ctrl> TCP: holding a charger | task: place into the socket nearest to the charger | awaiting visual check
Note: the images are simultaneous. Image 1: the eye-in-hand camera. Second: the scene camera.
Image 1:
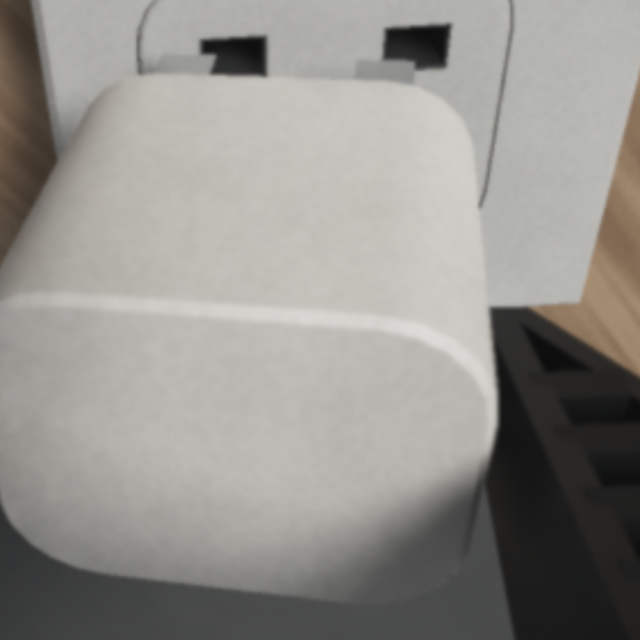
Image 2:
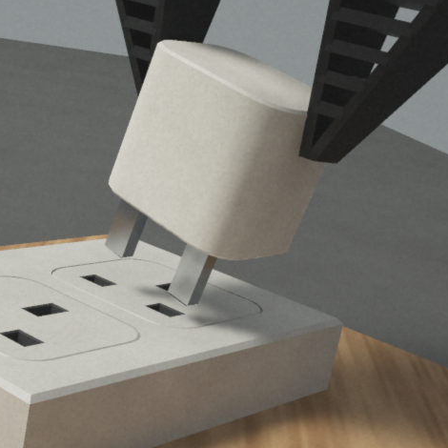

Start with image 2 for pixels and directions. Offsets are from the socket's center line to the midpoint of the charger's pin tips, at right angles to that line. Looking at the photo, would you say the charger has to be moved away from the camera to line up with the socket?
Yes

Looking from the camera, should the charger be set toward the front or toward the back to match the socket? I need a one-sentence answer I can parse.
It should be set toward the back.

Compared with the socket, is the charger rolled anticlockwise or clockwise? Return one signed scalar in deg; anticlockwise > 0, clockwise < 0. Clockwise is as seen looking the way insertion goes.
0

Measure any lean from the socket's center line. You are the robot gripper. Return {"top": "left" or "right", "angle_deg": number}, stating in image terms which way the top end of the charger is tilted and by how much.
{"top": "right", "angle_deg": 10}

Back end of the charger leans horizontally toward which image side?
Right

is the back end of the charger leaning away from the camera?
no

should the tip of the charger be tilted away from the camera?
no

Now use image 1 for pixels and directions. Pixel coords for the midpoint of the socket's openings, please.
(322, 125)

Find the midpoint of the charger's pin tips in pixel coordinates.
(285, 145)

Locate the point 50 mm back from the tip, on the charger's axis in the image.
(221, 463)

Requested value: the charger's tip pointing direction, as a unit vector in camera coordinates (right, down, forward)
[0.17, -0.63, 0.76]

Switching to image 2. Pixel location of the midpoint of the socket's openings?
(156, 290)

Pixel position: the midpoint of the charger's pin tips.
(174, 271)

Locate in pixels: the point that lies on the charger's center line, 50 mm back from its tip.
(252, 78)

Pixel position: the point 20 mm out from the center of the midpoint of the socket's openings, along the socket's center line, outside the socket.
(170, 213)

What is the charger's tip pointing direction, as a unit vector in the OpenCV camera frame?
[-0.30, 0.86, 0.43]

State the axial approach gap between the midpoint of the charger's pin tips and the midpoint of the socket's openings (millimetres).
6.9 mm

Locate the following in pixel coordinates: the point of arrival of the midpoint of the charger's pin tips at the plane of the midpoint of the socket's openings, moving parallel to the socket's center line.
(169, 298)

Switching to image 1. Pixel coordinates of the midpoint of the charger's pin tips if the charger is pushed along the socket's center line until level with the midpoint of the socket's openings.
(278, 118)

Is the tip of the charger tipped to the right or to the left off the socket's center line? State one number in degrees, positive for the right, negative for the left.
12

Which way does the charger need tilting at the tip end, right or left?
Left
